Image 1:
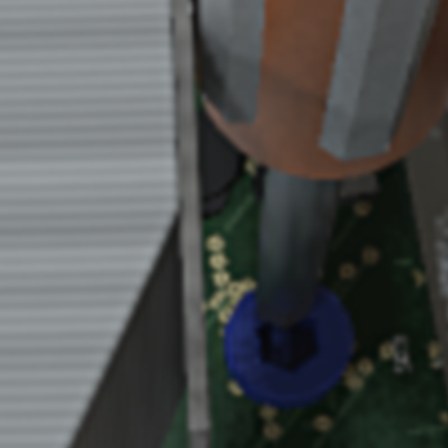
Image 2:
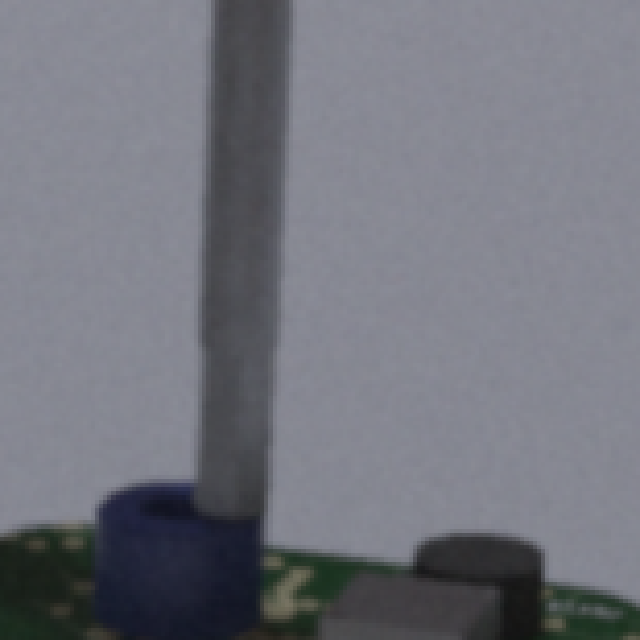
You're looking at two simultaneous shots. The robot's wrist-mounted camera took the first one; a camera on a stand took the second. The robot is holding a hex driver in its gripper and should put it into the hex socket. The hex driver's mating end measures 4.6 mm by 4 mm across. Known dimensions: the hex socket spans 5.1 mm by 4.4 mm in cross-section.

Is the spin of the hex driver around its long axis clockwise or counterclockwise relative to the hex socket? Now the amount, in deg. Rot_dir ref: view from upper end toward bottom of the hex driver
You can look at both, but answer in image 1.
clockwise, 6°
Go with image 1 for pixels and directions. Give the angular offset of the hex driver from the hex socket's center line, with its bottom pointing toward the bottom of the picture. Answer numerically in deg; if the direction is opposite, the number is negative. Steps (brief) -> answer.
Bottom at (282, 301)
50 mm back along its center line: (307, 159)
If it were straight, that would be at (310, 171)
The difference has a component of 11.2 px toward the top of the picture
At about 16.79 px/mm, that's 11.2 / 16.79 = 0.7 mm
Its upper end leans asin(0.7 / 50) = 1° that way, so its bottom points toward the bottom of the picture
So: 1
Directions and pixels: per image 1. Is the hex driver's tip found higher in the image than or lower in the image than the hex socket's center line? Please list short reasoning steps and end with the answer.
Bottom at (282, 301), hex socket at (288, 338)
Gap along the axis ≈ 0.2 mm
Pushed straight in, it lands at (282, 301)
Its miss has a component of 37.0 px toward the top of the picture
Scale that way ≈ 12.61 px/mm
Offset = 37.0 / 12.61 = 2.9 mm
So: higher
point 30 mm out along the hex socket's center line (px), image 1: (304, 276)
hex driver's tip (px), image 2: (231, 510)
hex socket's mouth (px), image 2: (181, 506)
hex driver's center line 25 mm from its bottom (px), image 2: (248, 87)
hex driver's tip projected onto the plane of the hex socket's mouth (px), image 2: (231, 512)
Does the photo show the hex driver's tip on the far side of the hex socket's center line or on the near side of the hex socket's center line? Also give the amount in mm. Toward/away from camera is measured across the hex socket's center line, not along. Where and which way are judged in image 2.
near side, 0.9 mm
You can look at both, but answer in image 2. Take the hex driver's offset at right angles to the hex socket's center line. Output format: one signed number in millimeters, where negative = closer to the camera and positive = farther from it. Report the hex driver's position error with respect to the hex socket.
-0.9
